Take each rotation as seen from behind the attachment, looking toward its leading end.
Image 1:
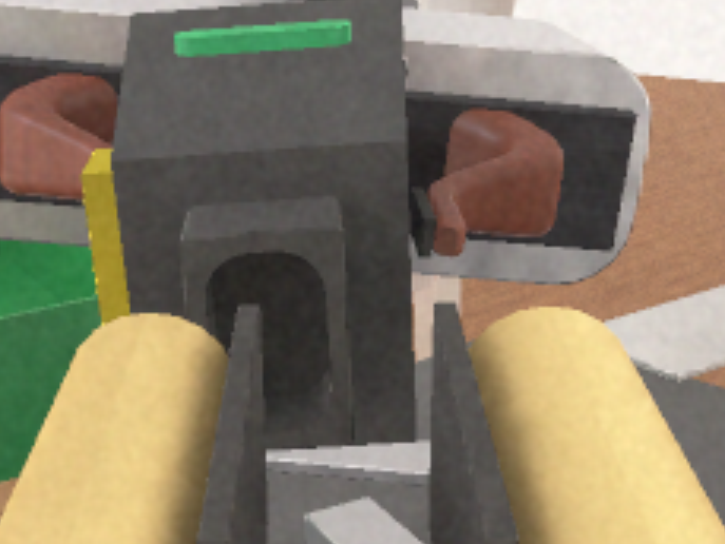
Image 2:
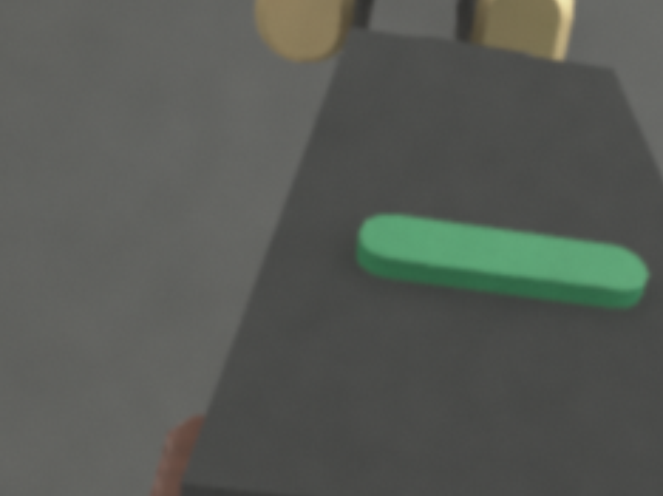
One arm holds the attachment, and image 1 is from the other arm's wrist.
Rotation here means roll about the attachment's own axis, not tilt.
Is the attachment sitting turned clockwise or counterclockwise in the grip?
Clockwise
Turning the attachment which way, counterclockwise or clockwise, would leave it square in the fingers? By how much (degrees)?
9° counterclockwise
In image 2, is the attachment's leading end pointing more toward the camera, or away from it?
Away
